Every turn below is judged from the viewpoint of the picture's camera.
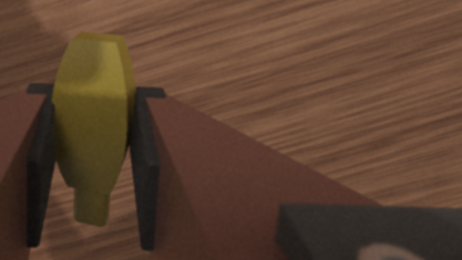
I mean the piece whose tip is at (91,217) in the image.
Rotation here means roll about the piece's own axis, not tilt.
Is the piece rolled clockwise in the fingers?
Yes
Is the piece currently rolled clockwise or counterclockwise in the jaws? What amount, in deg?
Clockwise, 14°
